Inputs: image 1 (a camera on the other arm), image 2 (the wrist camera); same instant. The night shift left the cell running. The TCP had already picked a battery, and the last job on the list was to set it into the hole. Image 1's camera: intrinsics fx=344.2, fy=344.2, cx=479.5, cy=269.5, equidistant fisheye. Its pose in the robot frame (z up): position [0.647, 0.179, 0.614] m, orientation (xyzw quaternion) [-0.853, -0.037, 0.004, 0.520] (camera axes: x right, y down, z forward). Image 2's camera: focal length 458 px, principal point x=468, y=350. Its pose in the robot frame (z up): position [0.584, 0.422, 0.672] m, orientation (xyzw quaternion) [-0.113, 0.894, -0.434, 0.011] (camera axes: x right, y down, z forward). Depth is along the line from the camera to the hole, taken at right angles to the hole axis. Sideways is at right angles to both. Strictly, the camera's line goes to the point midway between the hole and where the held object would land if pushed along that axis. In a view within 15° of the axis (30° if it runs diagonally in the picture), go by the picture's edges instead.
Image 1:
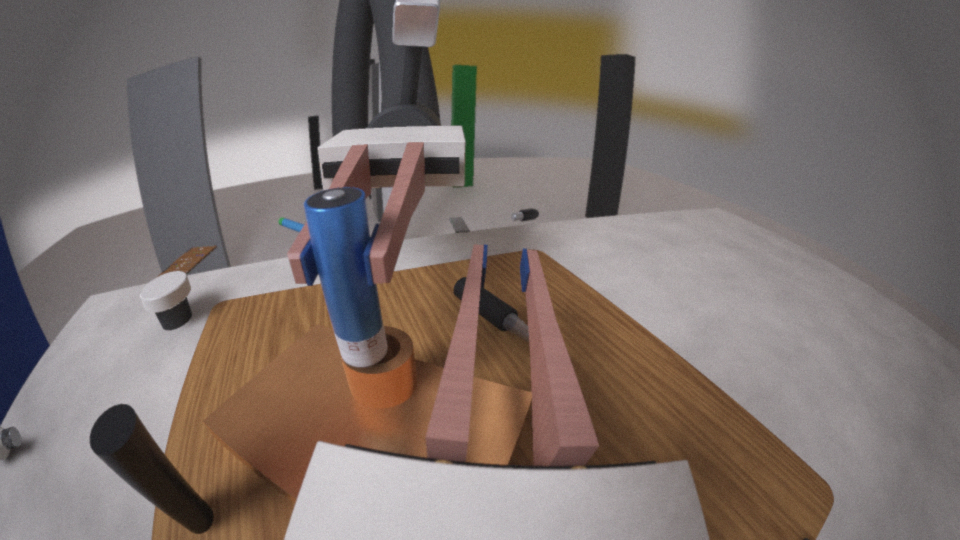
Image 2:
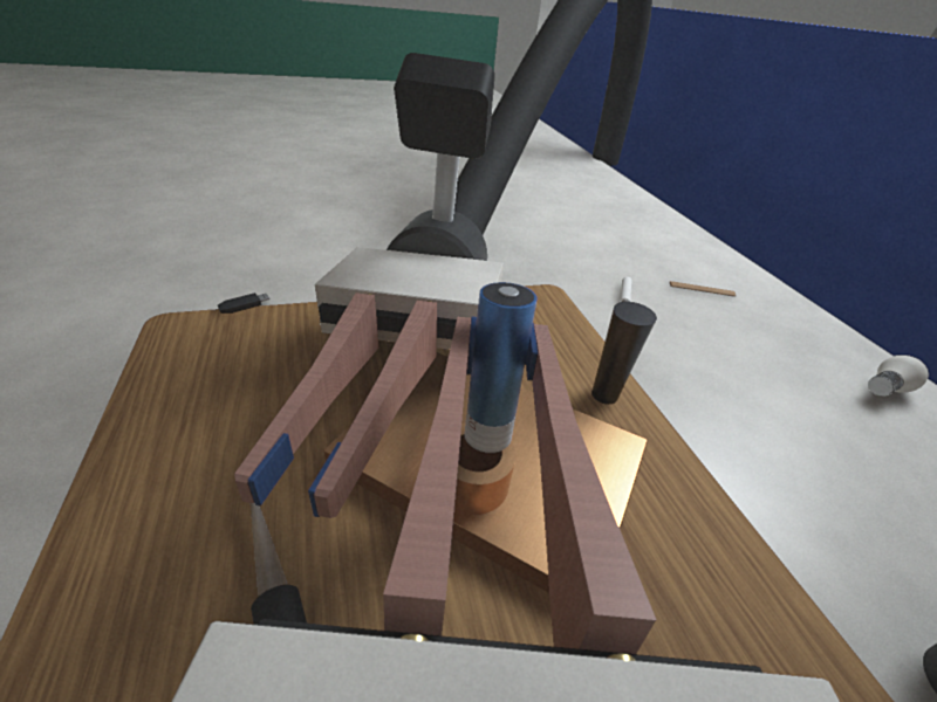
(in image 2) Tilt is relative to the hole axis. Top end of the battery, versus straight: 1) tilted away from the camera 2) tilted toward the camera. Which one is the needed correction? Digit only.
2
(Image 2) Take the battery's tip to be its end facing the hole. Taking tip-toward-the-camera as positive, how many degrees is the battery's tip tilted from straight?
5 degrees
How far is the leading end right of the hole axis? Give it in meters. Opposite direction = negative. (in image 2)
+0.0036
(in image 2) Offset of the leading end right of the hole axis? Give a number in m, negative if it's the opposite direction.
+0.0036
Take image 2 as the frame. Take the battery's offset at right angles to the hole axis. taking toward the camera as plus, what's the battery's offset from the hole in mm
-6.3 mm
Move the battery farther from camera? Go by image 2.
No
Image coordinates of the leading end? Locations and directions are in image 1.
x=364, y=349
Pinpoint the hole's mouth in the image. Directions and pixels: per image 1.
x=376, y=348
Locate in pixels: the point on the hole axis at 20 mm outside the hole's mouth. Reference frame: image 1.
x=370, y=312
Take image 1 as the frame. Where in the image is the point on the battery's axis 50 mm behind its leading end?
x=342, y=249
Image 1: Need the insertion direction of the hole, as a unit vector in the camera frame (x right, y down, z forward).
[-0.03, 0.89, 0.46]
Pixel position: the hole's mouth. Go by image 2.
x=477, y=451
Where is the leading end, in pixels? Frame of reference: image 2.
x=487, y=435
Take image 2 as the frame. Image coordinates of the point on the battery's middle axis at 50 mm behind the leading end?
x=501, y=340
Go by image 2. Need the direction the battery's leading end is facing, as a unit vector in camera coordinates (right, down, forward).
[-0.08, 0.83, 0.55]
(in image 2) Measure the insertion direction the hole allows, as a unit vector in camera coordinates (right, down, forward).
[-0.08, 0.78, 0.62]
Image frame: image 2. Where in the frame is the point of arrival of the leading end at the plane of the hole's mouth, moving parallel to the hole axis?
x=486, y=441
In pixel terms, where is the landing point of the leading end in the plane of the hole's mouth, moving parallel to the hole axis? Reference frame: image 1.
x=365, y=356
